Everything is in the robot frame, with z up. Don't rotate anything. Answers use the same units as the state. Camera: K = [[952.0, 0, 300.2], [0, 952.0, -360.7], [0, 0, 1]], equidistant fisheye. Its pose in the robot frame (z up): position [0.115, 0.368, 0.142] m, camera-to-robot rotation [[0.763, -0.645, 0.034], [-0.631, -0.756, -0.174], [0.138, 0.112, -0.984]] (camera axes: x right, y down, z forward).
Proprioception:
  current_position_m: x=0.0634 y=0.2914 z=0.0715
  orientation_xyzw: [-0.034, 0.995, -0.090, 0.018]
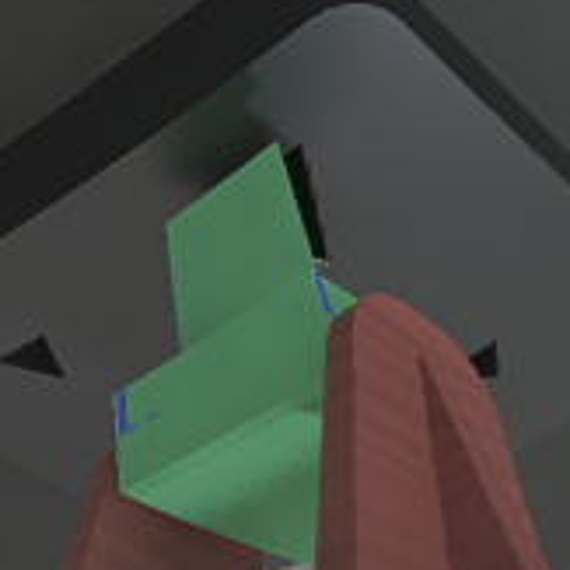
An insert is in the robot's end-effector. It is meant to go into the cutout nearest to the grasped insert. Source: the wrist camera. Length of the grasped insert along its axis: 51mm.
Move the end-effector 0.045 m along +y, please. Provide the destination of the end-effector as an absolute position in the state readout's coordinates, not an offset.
x=0.0634 y=0.3364 z=0.0715
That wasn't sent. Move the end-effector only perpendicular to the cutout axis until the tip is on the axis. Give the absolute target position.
x=0.0616 y=0.2844 z=0.0715
